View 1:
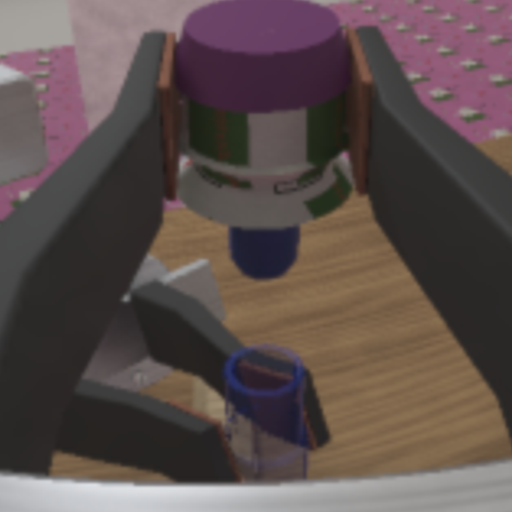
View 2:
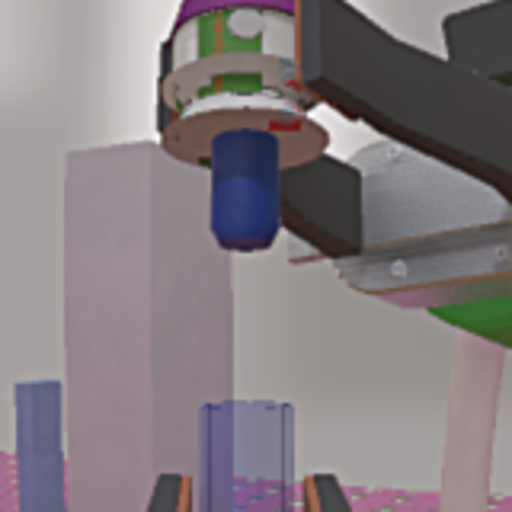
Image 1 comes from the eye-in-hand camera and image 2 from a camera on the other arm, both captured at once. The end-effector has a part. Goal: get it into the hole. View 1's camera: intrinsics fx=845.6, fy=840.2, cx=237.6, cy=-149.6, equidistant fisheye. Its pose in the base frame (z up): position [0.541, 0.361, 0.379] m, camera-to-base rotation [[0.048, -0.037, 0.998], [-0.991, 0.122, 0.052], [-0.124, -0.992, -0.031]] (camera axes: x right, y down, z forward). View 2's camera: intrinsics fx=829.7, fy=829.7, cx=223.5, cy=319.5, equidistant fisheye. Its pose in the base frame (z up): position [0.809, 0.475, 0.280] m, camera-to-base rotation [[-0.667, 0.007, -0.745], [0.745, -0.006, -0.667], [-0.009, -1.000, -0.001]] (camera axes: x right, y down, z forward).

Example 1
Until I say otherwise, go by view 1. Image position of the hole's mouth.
(264, 369)
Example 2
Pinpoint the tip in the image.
(264, 264)
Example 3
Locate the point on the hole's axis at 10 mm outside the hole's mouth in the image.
(264, 337)
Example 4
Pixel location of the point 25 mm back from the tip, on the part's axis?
(263, 159)
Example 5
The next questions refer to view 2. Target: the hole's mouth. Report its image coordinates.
(246, 405)
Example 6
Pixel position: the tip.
(245, 245)
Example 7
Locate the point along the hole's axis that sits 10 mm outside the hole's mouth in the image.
(246, 351)
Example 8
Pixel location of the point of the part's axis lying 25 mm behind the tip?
(245, 124)
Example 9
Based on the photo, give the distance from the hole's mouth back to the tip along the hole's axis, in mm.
30.2
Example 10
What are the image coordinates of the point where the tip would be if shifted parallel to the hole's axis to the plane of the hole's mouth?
(246, 405)
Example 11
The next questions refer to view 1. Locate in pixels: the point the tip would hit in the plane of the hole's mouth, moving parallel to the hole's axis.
(264, 369)
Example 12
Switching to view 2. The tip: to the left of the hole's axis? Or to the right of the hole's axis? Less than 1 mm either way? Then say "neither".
neither
